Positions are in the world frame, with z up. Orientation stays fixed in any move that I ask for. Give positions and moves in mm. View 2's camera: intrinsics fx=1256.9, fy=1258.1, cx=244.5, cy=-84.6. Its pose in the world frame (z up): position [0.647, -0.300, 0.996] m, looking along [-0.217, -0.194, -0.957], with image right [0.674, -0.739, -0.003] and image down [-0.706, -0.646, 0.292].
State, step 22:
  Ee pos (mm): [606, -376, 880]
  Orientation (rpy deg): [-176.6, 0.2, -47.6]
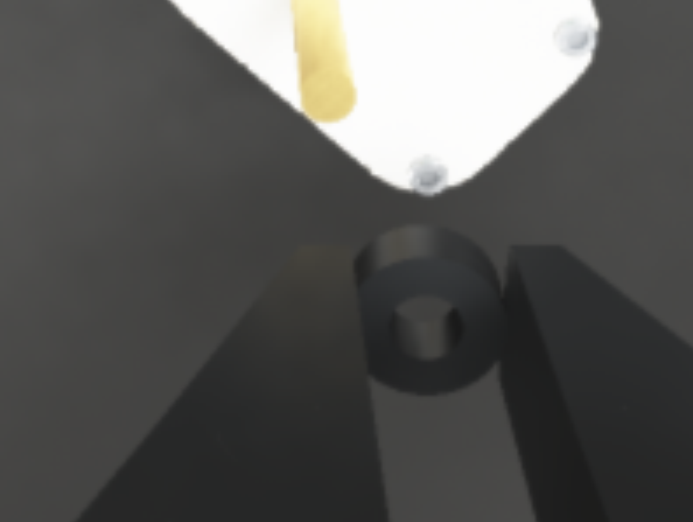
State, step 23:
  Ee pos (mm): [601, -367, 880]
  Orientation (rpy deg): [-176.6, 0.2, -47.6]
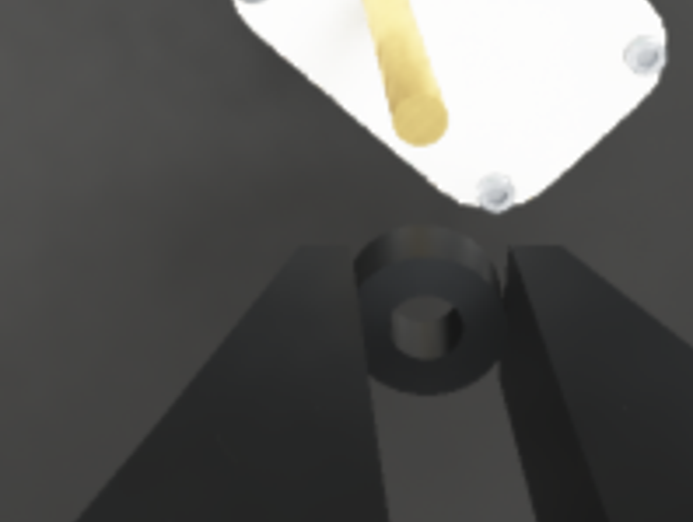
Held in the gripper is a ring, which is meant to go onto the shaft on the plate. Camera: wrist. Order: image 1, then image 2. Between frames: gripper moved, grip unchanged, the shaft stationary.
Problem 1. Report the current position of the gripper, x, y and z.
[601, -367, 880]
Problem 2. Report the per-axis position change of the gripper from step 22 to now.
[-5, 9, 0]
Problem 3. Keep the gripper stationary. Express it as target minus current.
[0, 0, 0]
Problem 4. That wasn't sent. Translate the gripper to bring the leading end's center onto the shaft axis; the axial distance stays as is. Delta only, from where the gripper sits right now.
[14, 13, 0]
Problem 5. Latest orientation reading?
[-176.6, 0.2, -47.6]
